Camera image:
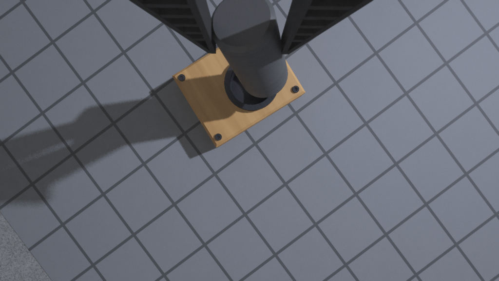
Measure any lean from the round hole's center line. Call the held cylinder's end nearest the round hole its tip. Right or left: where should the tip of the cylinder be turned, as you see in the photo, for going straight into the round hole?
left
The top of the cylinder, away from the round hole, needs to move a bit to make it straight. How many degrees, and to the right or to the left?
12° to the right
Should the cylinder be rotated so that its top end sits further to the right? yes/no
yes
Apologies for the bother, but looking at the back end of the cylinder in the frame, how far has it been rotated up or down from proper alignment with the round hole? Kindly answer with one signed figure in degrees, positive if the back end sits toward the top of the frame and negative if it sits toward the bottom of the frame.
+11°
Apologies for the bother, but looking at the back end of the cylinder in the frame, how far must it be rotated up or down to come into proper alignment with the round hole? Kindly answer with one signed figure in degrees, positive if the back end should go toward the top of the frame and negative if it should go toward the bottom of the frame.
-11°
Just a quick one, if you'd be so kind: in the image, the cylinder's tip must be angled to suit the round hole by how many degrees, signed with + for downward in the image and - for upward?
-11°
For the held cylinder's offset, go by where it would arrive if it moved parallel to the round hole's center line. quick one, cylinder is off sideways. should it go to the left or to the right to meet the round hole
to the left
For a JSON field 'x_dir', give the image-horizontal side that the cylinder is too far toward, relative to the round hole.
right
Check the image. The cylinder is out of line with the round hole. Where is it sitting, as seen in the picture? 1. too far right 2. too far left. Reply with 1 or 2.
1
